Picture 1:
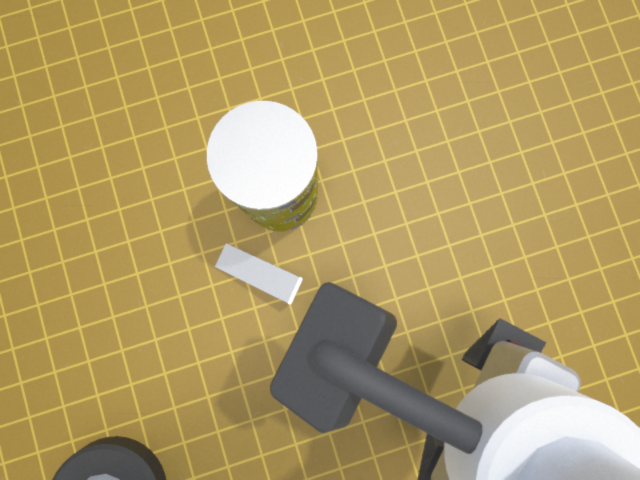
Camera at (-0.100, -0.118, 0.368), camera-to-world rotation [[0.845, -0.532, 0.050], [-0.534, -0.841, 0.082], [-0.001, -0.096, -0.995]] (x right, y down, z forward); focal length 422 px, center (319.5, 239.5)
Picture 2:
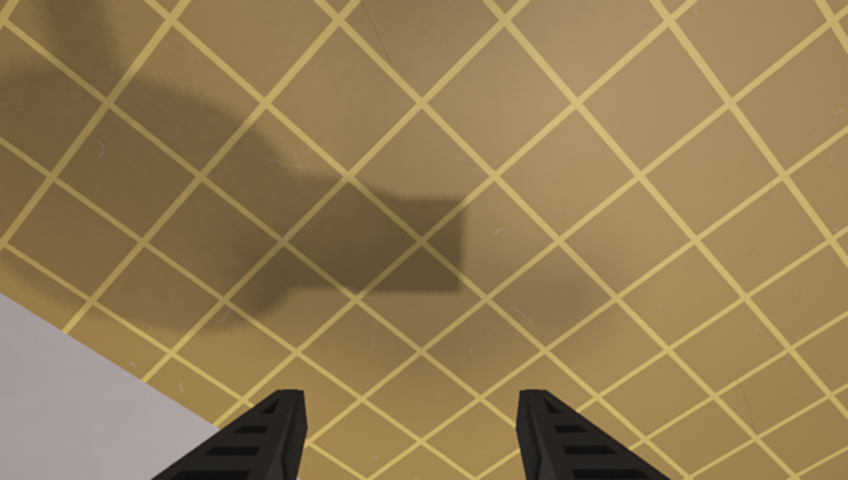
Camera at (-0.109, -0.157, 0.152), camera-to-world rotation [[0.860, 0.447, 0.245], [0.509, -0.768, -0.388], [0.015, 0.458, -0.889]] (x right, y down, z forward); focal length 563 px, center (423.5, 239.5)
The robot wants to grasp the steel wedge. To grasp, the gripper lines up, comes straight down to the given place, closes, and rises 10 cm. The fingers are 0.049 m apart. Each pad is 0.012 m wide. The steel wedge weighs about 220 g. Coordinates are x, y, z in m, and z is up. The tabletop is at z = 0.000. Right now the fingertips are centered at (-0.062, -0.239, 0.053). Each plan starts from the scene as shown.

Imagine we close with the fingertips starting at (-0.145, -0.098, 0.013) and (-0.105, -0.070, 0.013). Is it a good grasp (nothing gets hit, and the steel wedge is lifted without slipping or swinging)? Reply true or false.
false

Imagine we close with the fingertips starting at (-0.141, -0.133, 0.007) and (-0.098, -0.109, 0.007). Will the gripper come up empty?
No.
